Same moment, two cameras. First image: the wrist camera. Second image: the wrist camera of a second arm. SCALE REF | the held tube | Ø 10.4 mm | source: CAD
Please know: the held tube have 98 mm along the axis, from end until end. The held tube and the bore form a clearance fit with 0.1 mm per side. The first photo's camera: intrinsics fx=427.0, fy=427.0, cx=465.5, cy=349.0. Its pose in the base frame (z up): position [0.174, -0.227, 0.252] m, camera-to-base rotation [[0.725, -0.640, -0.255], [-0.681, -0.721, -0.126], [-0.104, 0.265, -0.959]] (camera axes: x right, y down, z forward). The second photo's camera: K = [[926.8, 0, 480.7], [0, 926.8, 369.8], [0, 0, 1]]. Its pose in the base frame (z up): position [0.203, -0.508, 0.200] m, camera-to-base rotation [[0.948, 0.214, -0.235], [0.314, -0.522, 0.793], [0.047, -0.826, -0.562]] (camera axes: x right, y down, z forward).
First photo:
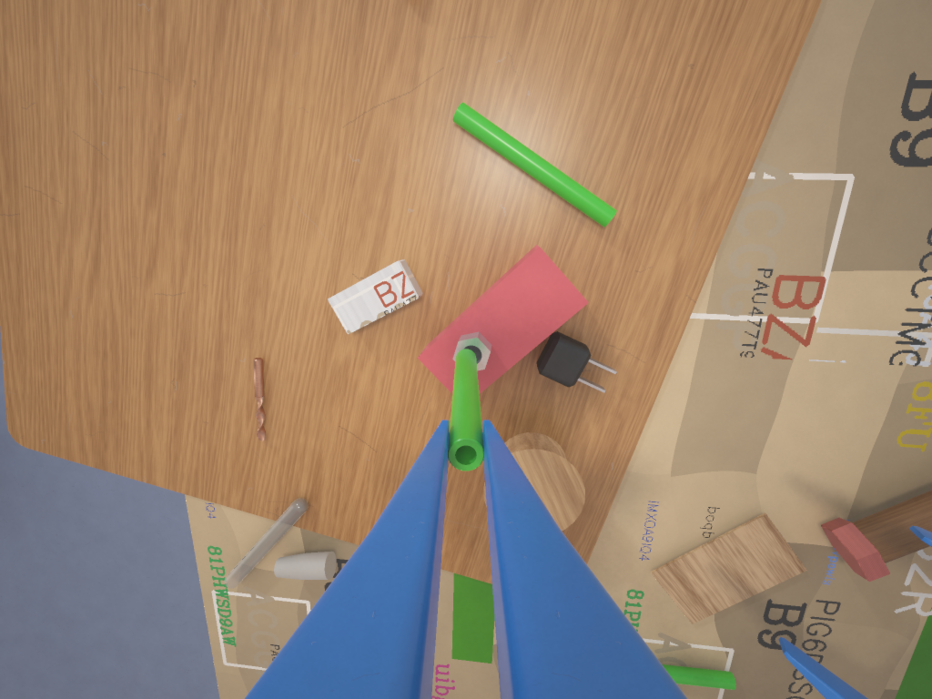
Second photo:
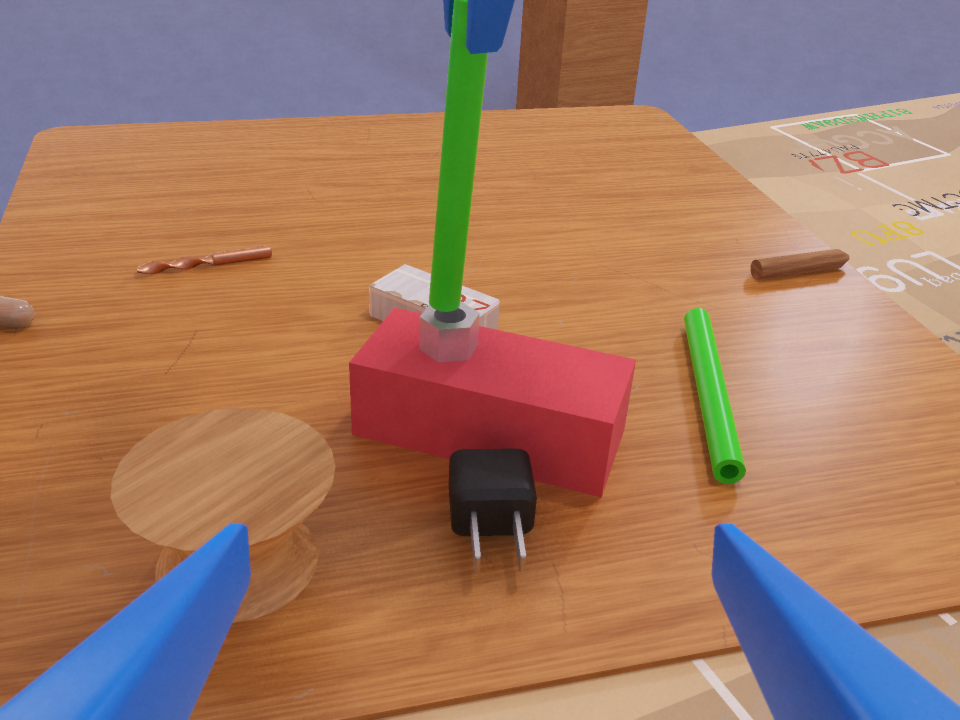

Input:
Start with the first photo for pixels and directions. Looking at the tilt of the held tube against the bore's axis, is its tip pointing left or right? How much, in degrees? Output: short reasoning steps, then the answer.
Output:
Tip at (465, 358)
50 mm back along its center line: (465, 394)
If it were straight, that would be at (452, 395)
The difference has a component of 12.1 px right
At about 2.54 px/mm, that's 12.1 / 2.54 = 4.8 mm
Its back end leans asin(4.8 / 50) = 6° that way, so its tip points left
Answer: left, 6°
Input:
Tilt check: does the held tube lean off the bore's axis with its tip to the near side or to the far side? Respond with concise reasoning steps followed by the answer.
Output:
If it were straight, the held tube would be seen about 18° from end-on
It's seen about 16° from end-on
Its back end leans 18 - 16 = 2° to the near side, so its tip points to the far side
Answer: far side
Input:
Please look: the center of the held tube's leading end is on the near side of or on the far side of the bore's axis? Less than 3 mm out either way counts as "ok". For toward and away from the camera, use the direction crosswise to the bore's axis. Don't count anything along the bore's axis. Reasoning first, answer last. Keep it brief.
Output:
The first photo: tip at (465, 358), bore at (471, 355)
The second photo: tip at (444, 302), bore at (449, 314)
Let g be the gap along the axis, d the offset away from the first photo's camera, and s the offset to the right in the first photo
s ≈ -2.1 mm
In the first photo it looks 2.5 mm out along the axis: 0.29 g + 0.96 d + 0.02 s = 2.5
In the second photo it looks 4.0 mm out along the axis: 0.86 g - 0.09 d - 0.51 s = 4.0
Solving: g = 3.6 mm, d = 1.6 mm
Answer: ok
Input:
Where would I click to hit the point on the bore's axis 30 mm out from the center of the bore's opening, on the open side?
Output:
(465, 374)
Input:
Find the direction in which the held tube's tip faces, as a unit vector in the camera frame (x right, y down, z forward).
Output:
[0.00, -0.26, 0.97]
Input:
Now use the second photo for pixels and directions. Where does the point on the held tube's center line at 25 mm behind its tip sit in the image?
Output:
(450, 237)
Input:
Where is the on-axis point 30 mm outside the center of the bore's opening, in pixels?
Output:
(452, 232)
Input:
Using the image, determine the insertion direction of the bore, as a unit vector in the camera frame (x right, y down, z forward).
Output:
[-0.05, 0.83, 0.56]
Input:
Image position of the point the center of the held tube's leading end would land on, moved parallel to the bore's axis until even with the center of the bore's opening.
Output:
(444, 311)
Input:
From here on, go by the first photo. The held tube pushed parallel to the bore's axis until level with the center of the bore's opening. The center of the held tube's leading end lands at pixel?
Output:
(466, 356)
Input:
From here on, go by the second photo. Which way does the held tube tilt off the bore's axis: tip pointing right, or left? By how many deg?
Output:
left, 3°
